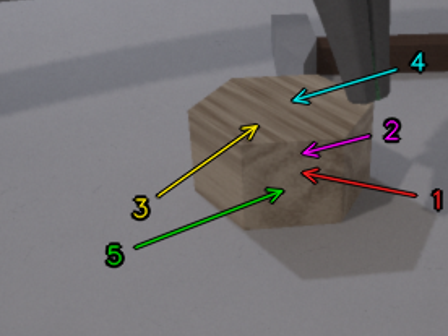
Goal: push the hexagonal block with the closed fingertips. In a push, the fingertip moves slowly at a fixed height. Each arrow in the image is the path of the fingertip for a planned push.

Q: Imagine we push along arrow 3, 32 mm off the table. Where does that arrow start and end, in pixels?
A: From [158, 195] to [256, 126]

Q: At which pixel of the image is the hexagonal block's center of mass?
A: [283, 146]

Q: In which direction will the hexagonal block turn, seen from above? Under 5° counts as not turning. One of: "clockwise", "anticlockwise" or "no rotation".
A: clockwise
